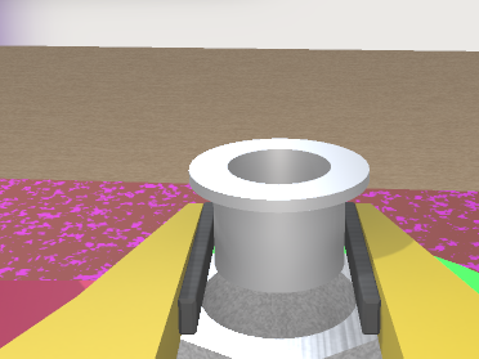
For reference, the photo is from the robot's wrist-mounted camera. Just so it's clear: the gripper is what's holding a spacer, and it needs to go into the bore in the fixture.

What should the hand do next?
It's lined up and straight, so slide it straight in.

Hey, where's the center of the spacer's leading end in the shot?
(279, 259)

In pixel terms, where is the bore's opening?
(278, 293)

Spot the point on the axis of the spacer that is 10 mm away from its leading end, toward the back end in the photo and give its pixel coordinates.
(279, 205)

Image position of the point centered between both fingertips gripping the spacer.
(279, 215)

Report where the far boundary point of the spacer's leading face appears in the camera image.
(279, 231)

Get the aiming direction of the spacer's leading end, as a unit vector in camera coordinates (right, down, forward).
[0.00, 0.98, 0.18]

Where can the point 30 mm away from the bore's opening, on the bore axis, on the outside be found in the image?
(278, 133)

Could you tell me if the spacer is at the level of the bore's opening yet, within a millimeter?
No

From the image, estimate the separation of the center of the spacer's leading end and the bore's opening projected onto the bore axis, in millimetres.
7.5

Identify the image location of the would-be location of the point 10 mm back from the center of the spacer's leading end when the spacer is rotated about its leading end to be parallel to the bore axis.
(279, 205)

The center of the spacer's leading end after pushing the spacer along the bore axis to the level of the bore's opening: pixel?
(279, 298)
